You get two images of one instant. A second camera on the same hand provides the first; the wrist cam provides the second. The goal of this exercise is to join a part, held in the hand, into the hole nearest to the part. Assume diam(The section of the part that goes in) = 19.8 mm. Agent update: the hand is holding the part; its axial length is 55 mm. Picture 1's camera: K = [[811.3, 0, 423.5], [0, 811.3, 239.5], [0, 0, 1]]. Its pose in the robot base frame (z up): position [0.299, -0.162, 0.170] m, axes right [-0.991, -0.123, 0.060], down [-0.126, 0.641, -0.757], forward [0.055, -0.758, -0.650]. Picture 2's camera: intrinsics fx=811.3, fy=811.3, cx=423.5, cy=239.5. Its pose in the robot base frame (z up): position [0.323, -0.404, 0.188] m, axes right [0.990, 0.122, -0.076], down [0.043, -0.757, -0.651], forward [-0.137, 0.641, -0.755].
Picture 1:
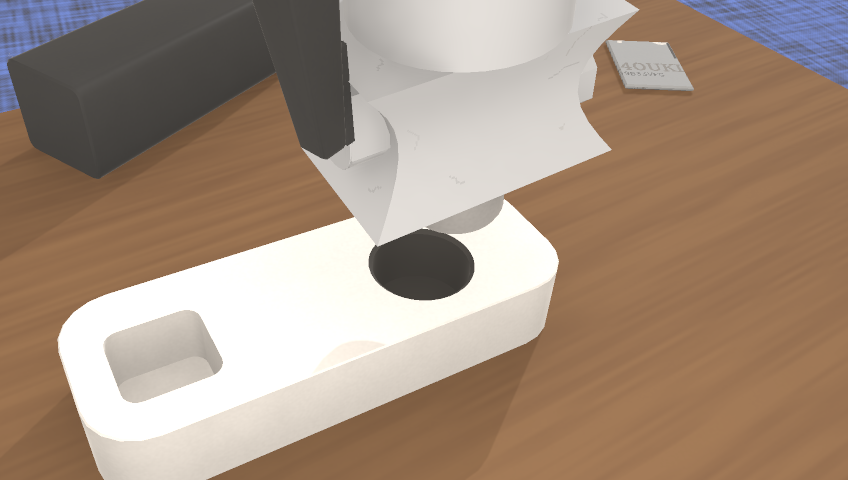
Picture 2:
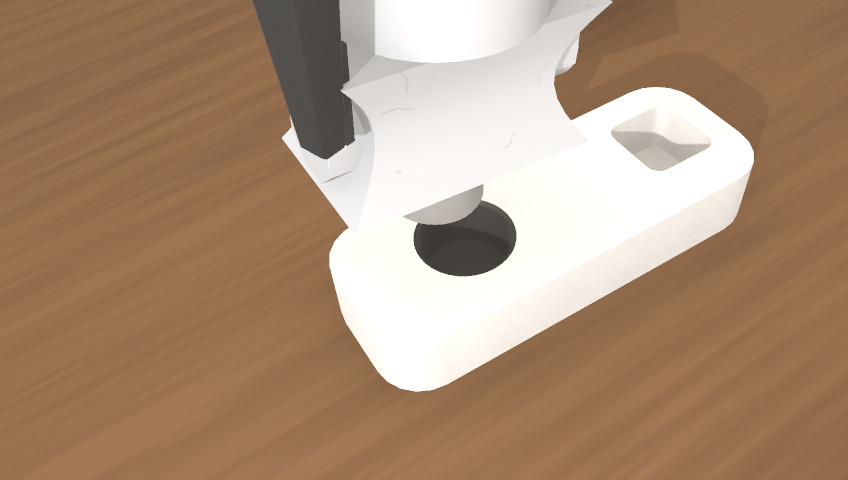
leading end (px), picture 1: (454, 201)
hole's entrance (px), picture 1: (421, 262)
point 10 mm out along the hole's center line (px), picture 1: (424, 226)
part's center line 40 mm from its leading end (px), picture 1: (458, 22)
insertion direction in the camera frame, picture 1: [-0.06, 0.76, 0.65]
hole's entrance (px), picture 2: (464, 235)
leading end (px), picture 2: (434, 192)
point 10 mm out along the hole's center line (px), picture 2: (462, 204)
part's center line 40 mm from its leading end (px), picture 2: (434, 14)
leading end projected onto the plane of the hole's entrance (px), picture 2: (439, 242)
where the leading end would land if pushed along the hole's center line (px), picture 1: (447, 259)

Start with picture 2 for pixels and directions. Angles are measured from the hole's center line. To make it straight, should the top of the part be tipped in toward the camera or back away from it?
It should be tipped 4 degrees in toward the camera.

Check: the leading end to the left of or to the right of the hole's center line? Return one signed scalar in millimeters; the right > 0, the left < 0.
-5.7

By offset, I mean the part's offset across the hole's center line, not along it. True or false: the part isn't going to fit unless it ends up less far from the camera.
False

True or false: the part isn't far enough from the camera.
True

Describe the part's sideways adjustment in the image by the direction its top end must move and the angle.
Left, 4°

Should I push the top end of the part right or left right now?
Left

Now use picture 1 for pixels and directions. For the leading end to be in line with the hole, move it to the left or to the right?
left

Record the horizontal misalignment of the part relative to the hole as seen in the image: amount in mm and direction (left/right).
5.5 mm right

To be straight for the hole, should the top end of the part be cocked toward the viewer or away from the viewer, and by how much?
Away from the viewer, 5°
